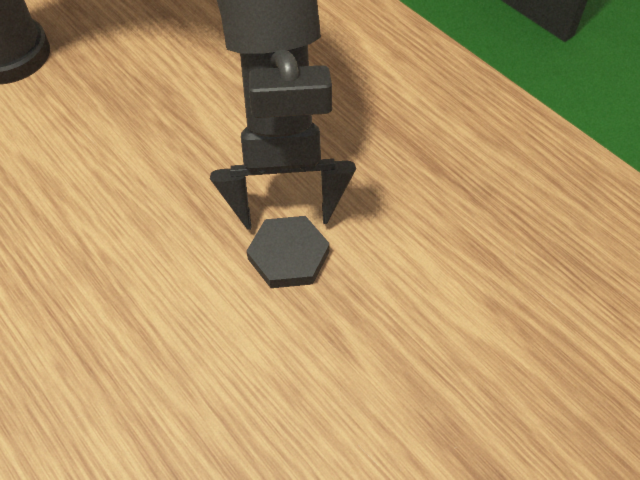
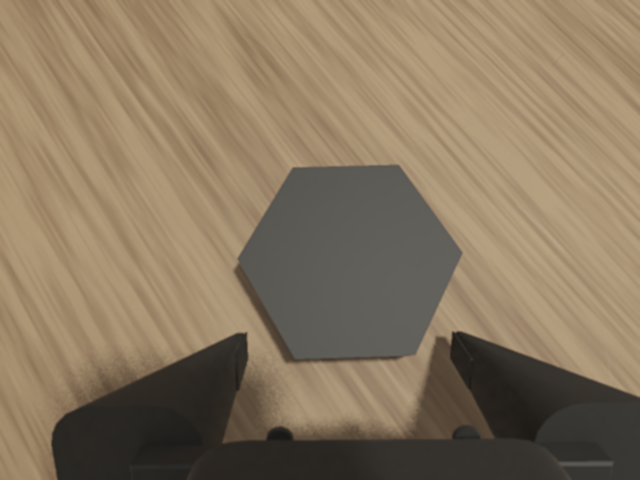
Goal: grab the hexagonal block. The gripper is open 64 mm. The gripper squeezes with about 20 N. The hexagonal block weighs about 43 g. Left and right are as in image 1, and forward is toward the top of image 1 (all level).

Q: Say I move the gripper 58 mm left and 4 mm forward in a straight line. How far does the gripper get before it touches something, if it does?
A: About 12 mm
